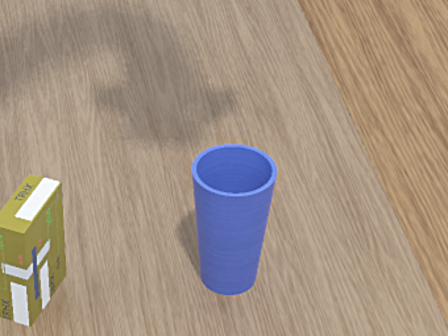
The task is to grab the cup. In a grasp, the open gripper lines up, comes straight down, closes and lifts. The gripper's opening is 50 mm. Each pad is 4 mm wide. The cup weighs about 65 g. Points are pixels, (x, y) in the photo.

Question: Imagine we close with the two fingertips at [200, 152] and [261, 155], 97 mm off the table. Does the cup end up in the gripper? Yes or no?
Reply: No
